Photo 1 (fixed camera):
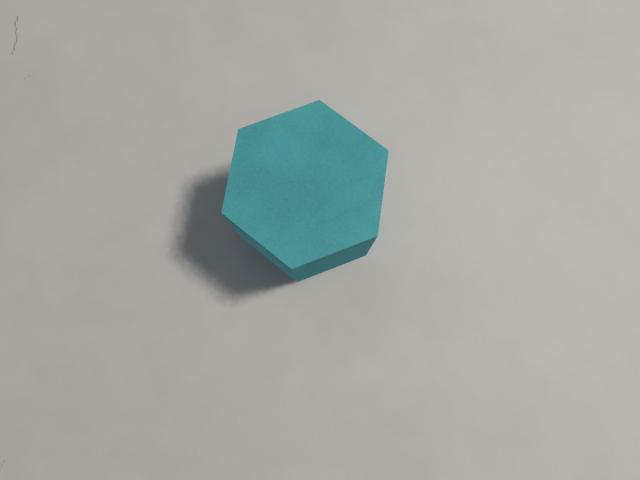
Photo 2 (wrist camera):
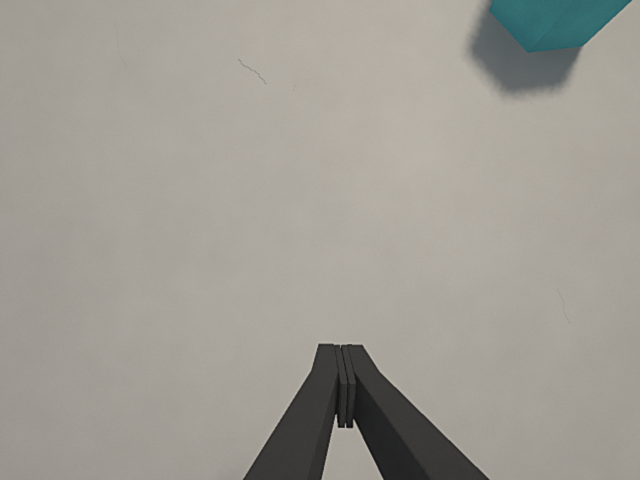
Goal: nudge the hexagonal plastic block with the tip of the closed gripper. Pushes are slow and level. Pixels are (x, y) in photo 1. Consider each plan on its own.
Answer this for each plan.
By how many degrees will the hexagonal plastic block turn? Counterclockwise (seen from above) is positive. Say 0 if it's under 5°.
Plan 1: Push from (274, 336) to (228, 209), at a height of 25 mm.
-17
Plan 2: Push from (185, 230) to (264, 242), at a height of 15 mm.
13
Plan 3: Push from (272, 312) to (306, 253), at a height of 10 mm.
7
